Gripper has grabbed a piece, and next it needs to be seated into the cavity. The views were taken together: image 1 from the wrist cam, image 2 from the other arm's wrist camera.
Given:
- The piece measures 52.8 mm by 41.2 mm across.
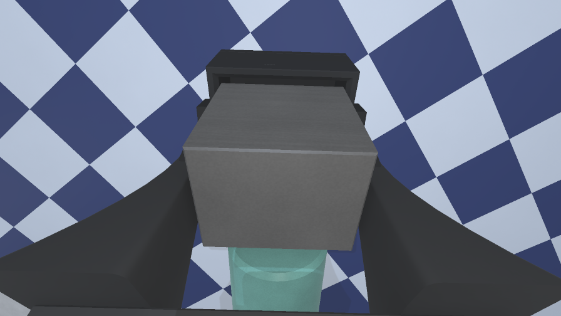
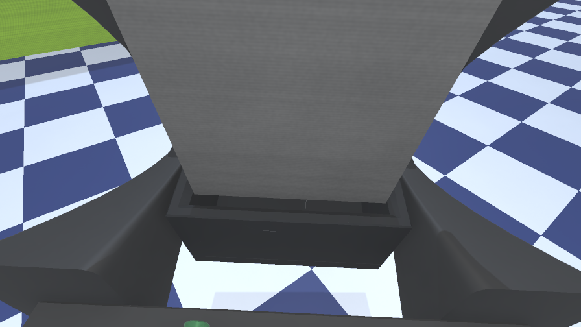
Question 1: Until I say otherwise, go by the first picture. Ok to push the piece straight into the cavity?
Yes. It's lined up and straight, so guide it straight in.
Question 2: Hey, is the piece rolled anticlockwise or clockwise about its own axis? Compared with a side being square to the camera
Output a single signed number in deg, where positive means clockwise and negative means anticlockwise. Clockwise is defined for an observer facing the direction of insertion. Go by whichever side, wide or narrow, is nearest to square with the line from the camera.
0
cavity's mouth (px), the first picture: (281, 126)
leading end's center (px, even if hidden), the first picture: (281, 127)
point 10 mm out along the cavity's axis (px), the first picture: (280, 136)
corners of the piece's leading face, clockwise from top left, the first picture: (223, 84), (341, 87), (329, 163), (230, 160)
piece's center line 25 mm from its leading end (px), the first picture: (280, 155)
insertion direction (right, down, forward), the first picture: [0.01, -0.55, 0.83]
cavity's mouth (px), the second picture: (292, 145)
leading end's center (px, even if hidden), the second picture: (292, 145)
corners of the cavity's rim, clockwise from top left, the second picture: (219, 98), (369, 105), (392, 211), (187, 201)
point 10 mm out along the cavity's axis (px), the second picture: (293, 123)
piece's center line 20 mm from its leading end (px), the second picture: (295, 94)
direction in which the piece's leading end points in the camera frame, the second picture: [-0.03, 0.63, 0.78]
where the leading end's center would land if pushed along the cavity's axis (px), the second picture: (292, 145)
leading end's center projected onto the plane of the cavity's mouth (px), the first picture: (281, 126)
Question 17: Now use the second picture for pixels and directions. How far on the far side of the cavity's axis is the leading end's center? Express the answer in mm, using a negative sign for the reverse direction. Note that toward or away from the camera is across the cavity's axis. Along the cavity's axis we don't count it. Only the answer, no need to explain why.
0.0
